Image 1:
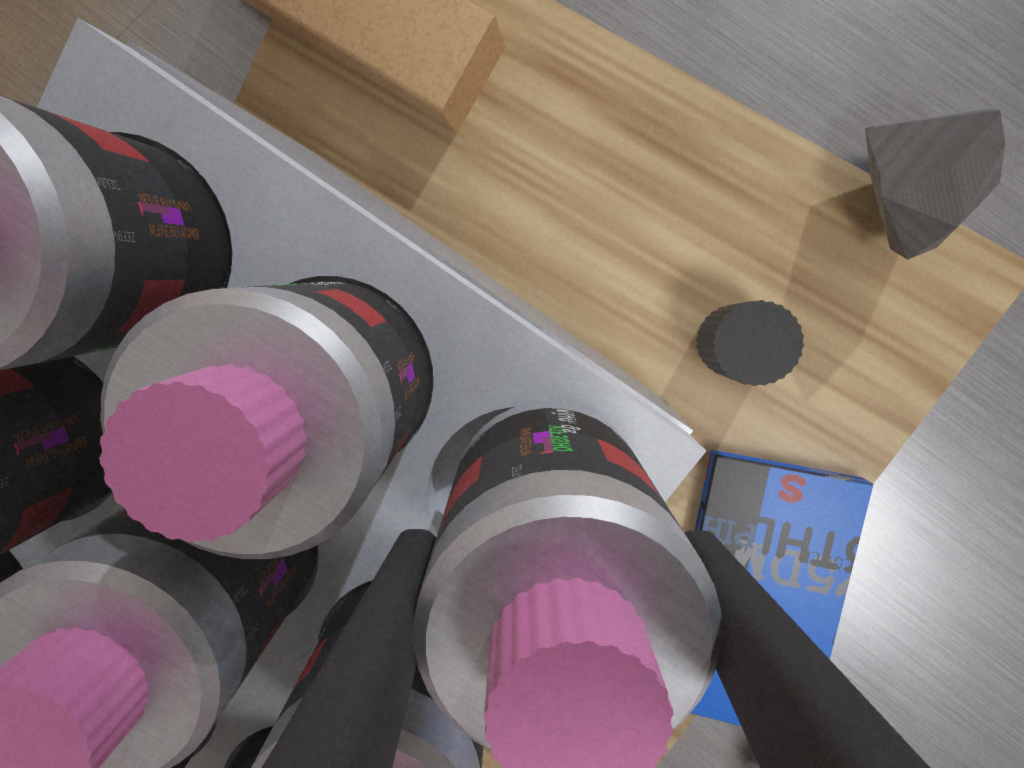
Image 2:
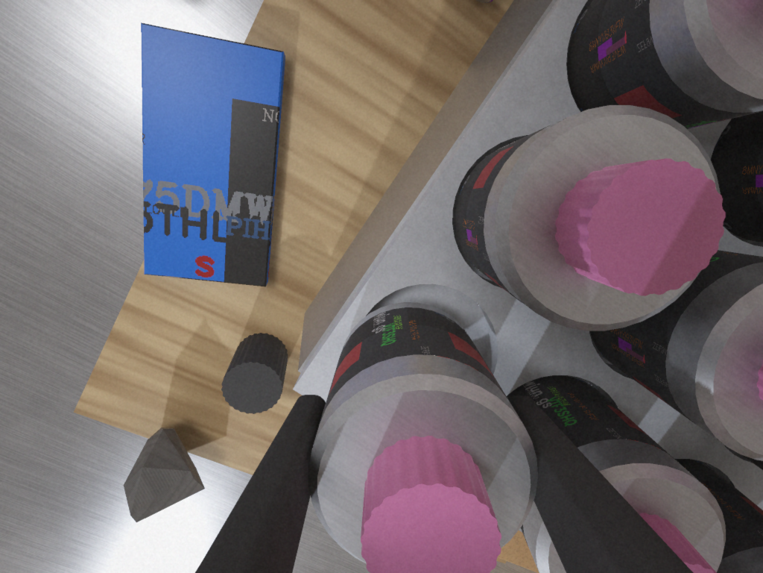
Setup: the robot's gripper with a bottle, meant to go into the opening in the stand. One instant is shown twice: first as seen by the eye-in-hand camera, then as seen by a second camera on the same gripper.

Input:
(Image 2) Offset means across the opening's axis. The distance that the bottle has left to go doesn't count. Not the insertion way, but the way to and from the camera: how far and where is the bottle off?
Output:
2 mm too far from the camera
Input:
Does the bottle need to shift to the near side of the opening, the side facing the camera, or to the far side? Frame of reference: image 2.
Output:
near
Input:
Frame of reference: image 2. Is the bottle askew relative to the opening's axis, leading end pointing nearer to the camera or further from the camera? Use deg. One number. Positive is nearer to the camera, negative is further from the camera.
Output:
0.0
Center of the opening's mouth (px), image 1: (522, 498)
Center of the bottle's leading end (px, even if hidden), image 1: (547, 487)
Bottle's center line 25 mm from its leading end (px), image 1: (554, 540)
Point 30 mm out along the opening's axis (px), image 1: (523, 568)
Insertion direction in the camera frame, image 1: [0.01, -0.21, 0.98]
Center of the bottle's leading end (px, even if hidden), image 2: (407, 366)
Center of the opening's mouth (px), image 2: (425, 354)
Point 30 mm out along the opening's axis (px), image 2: (438, 401)
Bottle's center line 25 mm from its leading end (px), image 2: (412, 406)
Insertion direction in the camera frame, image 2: [0.01, -0.21, 0.98]
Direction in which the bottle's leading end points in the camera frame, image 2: [0.01, -0.21, 0.98]
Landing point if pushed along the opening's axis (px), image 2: (407, 364)
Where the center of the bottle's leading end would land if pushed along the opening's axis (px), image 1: (546, 485)
